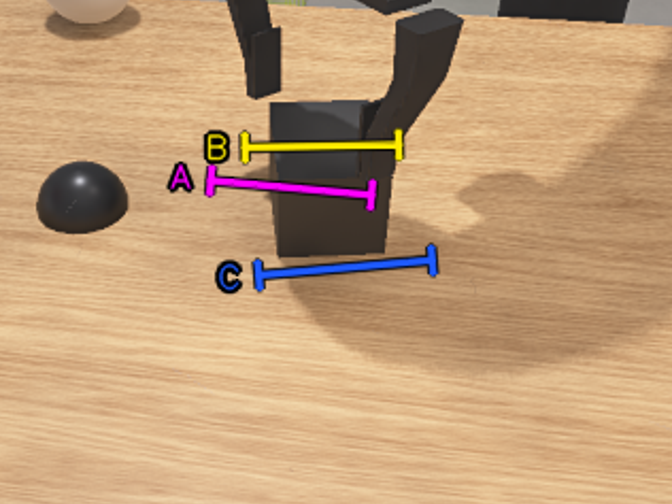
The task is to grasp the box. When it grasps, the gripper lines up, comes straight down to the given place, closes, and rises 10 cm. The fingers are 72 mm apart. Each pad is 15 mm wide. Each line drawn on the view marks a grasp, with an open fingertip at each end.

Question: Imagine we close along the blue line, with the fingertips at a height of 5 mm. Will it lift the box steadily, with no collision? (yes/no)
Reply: no
